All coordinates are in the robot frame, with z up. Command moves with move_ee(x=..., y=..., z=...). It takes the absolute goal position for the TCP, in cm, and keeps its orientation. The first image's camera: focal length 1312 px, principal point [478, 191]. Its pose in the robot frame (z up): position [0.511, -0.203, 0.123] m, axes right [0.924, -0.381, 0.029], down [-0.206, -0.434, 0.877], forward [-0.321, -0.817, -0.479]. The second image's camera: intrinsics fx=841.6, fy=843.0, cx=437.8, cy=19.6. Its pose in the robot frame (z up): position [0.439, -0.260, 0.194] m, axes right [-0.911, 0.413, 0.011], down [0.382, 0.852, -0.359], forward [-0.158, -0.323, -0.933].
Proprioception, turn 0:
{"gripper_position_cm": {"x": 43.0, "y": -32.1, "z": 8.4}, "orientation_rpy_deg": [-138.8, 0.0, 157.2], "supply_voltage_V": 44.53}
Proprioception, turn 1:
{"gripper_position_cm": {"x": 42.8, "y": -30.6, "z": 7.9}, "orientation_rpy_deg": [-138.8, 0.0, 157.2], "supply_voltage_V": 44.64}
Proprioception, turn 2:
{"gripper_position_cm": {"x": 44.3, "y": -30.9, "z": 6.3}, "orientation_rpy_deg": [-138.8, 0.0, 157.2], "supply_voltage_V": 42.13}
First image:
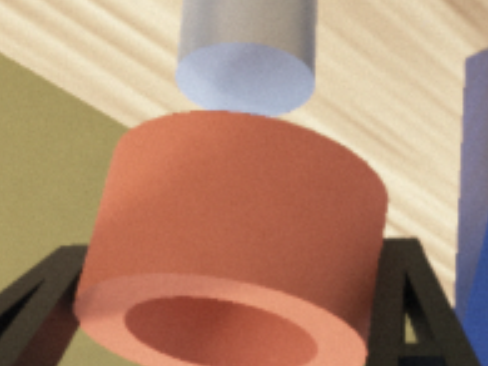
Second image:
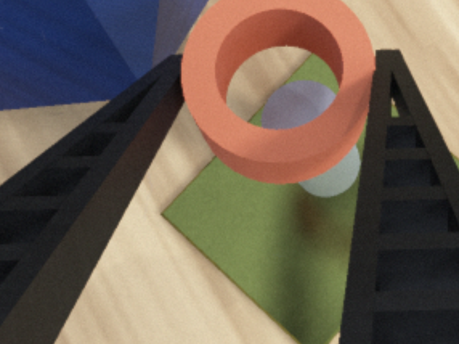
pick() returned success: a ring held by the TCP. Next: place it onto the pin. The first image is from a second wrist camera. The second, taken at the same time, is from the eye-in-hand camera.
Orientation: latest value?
[-138.8, 0.0, 157.2]

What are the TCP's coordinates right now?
{"x": 44.3, "y": -30.9, "z": 6.3}

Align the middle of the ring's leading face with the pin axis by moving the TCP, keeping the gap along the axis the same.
move_ee(x=44.2, y=-30.8, z=6.3)
